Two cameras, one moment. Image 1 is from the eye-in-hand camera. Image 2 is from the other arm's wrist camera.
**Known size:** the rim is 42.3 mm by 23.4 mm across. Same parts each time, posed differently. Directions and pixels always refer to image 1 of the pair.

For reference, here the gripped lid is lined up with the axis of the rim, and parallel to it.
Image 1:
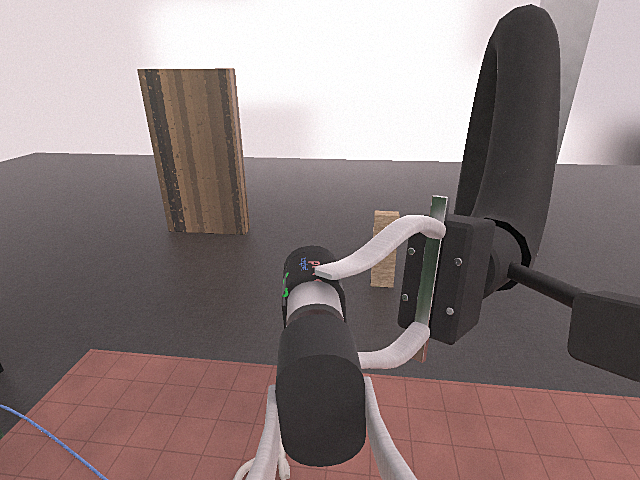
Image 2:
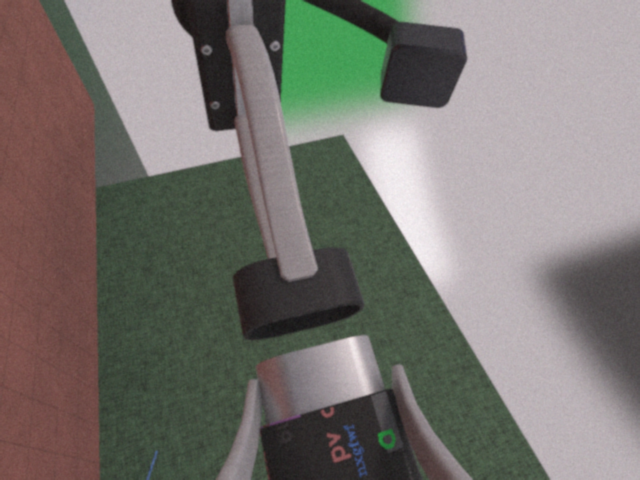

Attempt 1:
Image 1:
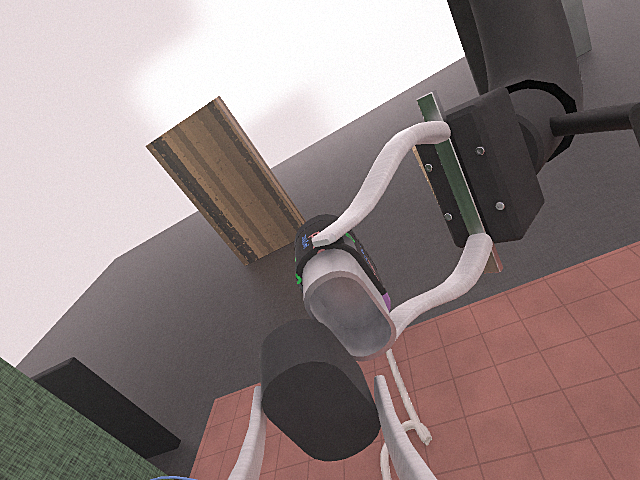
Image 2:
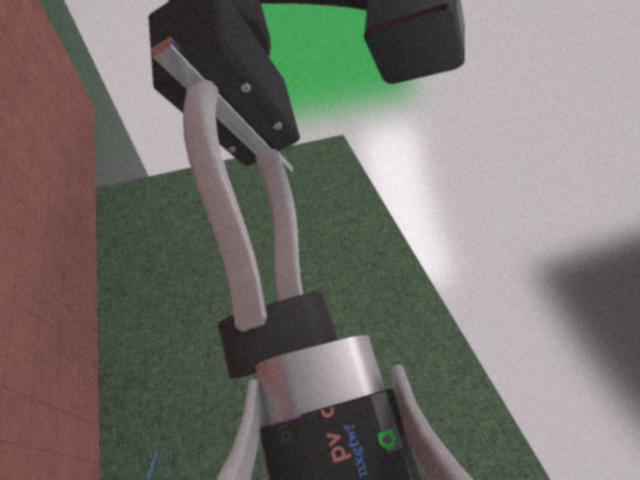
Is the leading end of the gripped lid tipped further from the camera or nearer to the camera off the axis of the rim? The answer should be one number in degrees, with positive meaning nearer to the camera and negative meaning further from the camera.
+1.3
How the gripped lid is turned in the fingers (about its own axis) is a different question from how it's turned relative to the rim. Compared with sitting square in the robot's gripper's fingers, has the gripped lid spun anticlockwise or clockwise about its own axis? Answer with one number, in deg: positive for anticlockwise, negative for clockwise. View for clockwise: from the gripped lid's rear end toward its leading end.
+29.4
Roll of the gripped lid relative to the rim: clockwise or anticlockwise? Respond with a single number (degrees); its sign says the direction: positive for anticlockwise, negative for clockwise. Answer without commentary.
-1.3
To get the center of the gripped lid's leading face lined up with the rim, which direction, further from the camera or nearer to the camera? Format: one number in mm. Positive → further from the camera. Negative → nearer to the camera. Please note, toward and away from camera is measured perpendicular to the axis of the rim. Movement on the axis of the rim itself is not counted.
-17.3
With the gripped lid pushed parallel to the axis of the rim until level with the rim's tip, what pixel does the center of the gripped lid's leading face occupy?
[313, 363]

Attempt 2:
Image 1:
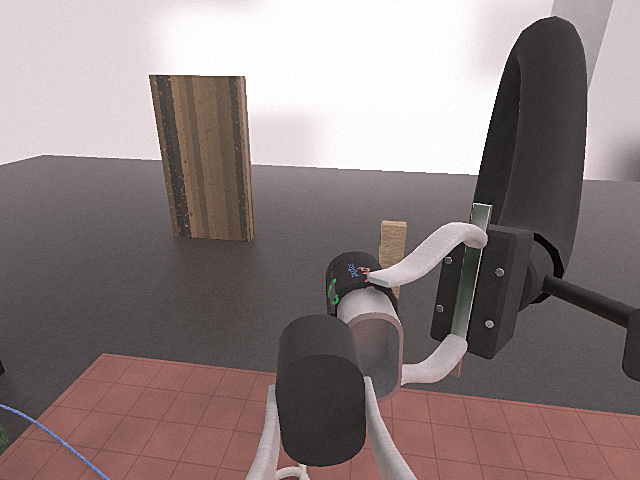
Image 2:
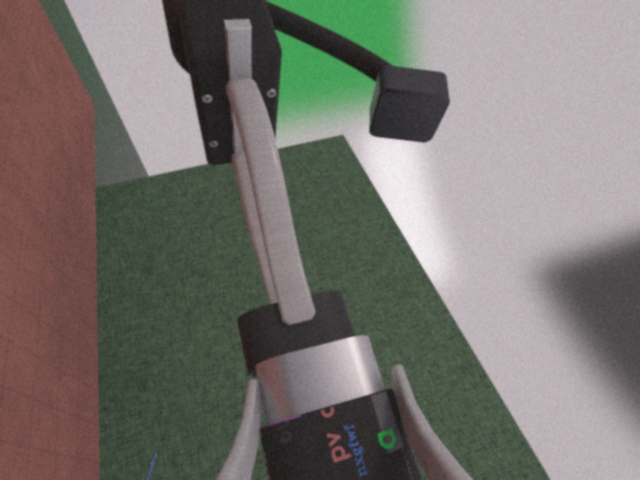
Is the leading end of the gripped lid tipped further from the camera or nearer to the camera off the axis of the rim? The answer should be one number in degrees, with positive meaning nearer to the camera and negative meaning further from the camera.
+1.4
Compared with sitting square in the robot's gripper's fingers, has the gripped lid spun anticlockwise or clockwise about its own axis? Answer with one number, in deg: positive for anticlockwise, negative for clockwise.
0.0
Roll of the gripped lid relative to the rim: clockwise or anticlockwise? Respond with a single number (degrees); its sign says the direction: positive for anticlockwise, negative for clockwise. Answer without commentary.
+1.3
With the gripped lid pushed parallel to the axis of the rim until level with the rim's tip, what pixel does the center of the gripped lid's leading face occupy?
[318, 366]

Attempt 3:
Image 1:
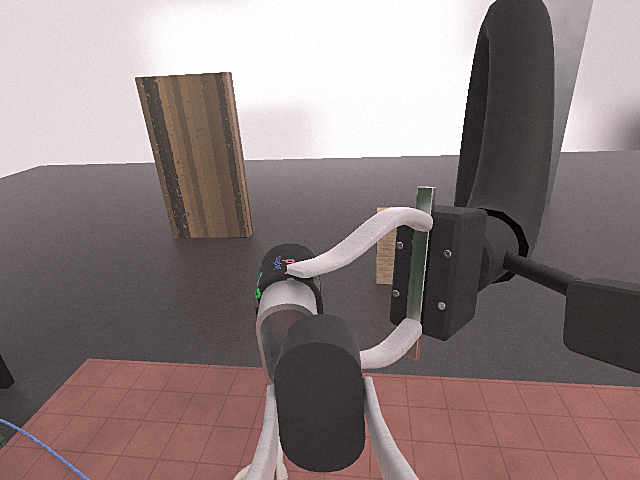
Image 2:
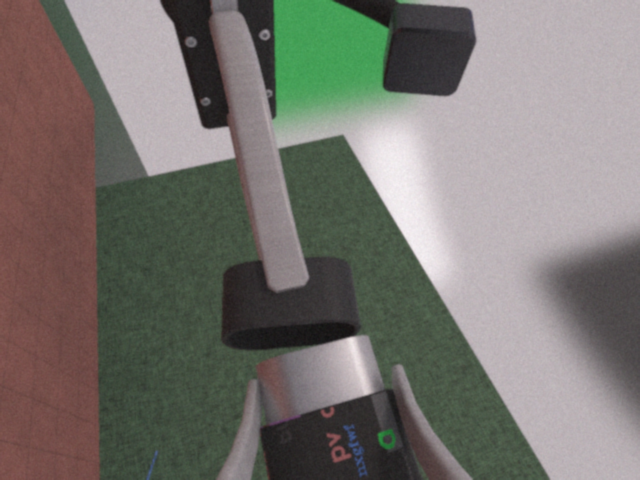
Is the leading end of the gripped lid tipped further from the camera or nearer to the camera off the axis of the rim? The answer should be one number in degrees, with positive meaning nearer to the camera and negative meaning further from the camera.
-9.3
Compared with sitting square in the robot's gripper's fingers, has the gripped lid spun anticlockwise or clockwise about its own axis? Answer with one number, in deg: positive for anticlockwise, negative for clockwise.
-0.4
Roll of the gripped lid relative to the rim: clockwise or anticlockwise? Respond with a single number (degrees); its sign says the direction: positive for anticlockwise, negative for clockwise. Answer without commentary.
-2.7
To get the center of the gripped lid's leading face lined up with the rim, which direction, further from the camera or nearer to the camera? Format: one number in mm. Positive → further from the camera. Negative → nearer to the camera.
-6.3
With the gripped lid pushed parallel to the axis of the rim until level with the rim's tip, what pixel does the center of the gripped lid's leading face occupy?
[322, 363]
